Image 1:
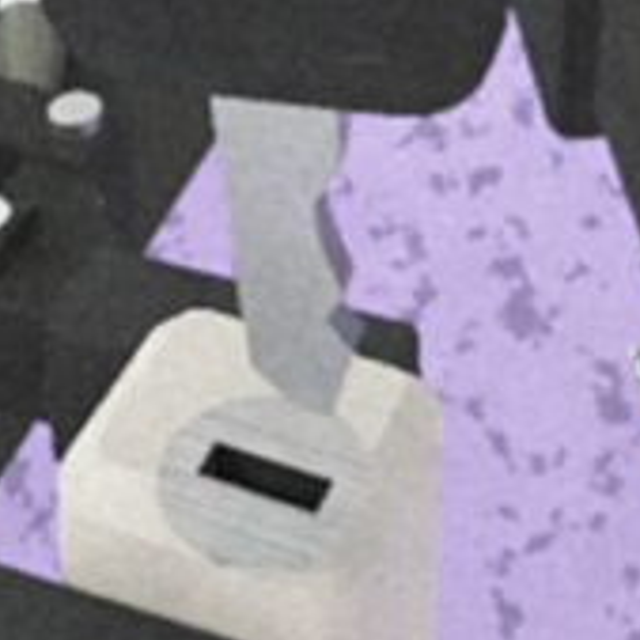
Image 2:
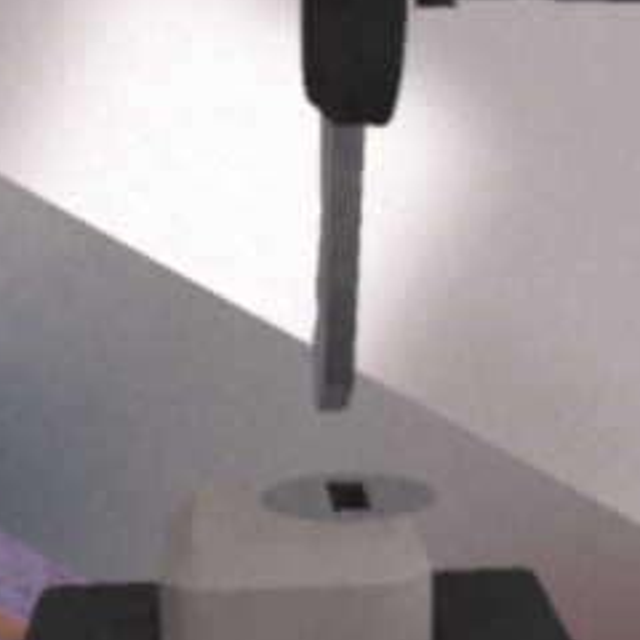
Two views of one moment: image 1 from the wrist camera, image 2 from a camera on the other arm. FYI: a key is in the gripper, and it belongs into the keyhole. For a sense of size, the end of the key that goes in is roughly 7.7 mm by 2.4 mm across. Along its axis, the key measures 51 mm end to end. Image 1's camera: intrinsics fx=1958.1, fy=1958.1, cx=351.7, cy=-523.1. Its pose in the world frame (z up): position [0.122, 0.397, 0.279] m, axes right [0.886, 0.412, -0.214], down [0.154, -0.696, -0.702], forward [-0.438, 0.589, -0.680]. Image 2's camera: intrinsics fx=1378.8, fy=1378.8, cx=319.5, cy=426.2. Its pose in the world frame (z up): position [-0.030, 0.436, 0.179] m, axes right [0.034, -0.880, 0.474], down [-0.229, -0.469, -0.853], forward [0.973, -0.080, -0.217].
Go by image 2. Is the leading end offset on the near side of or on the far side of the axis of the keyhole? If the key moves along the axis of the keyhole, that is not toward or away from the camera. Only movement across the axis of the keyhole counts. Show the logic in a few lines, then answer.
Image 2: leading end at [330, 406], keyhole at [348, 496]
Image 1: leading end at [320, 398], keyhole at [264, 477]
Let g be the gap along the axis, d the offset away from image 2's camera, and s the offset to the right in image 2
s ≈ -1.3 mm
In image 2 it looks 7.1 mm out along the axis: 0.96 g + 0.28 d = 7.1
In image 1 it looks 3.4 mm across the axis (right is positive): 0.88 d - 0.48 s = 3.4
Solving: g = 6.5 mm, d = 3.2 mm
Answer: far side

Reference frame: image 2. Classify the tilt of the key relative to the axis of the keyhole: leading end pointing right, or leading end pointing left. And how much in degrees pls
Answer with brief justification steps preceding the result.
Leading end at [330, 406]
20 mm back along its center line: [340, 150]
If it were straight, that would be at [325, 148]
The difference has a component of 15.1 px right
At about 13.36 px/mm, that's 15.1 / 13.36 = 1.1 mm
Its rear end leans asin(1.1 / 20) = 3° that way, so its leading end points left
Answer: 3° left

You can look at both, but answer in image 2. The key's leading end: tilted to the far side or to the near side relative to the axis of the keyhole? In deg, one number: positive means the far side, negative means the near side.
6
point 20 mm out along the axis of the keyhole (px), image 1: [265, 210]
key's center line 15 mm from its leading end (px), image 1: [293, 195]
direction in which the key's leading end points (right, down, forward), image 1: [0.10, 0.95, 0.31]
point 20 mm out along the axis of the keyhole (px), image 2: [344, 237]
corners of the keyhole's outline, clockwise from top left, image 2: [325, 482], [362, 481], [372, 510], [332, 512]
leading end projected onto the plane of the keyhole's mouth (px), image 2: [331, 485]
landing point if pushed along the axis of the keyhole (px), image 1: [319, 481]
